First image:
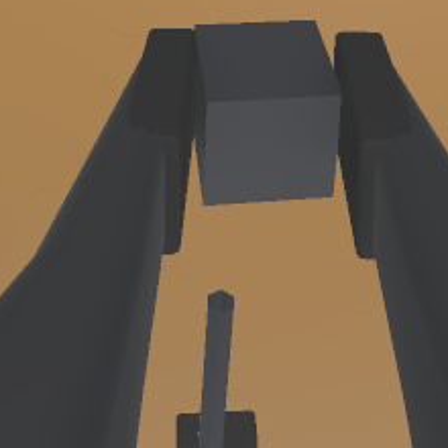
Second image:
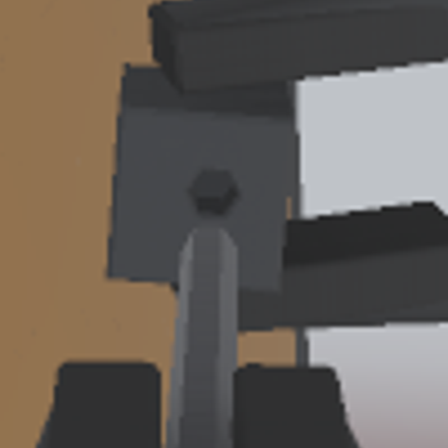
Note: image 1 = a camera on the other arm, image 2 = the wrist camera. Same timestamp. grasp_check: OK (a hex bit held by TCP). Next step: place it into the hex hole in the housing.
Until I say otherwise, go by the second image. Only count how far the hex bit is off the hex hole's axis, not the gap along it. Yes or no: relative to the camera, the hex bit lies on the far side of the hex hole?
No

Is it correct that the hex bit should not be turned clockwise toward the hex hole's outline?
No

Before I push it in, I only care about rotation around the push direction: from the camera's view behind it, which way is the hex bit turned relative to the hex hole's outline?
Counterclockwise

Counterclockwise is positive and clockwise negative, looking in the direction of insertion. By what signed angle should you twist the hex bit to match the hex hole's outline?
-8°
